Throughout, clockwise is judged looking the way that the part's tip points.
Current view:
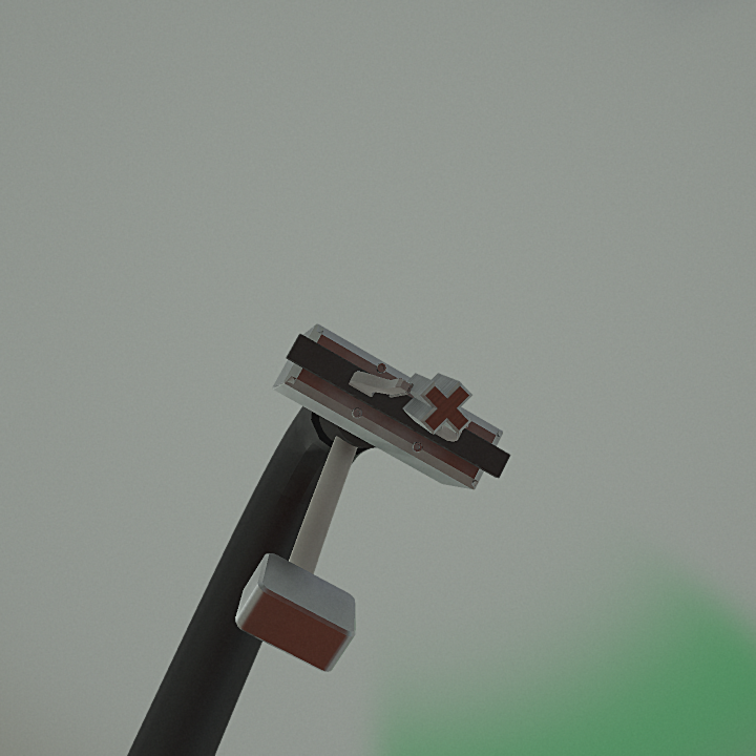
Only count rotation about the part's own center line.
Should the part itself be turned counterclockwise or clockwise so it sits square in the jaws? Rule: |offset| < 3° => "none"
Clockwise

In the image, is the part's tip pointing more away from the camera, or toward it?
Toward
